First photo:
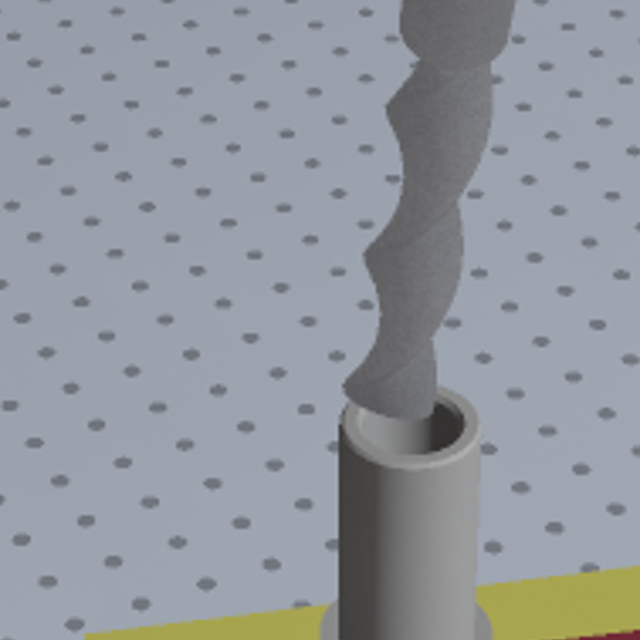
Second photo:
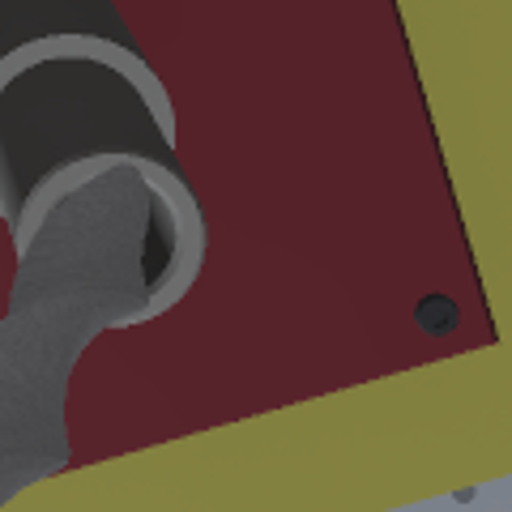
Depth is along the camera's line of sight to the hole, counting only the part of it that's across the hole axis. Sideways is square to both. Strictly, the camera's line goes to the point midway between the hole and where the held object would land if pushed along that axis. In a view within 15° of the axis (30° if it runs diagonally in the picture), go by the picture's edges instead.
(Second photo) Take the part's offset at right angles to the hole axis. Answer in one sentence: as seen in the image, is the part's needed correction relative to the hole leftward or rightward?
Its needed correction is leftward.
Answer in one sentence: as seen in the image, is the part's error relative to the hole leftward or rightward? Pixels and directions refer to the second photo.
Its error is rightward.
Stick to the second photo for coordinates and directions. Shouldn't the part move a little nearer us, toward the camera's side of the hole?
No
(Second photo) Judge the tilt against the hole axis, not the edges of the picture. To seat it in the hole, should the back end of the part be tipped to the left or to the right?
right
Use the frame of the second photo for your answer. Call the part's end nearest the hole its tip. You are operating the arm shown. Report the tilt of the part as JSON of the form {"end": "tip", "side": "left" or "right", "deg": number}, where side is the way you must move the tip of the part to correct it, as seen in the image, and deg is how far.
{"end": "tip", "side": "left", "deg": 21}
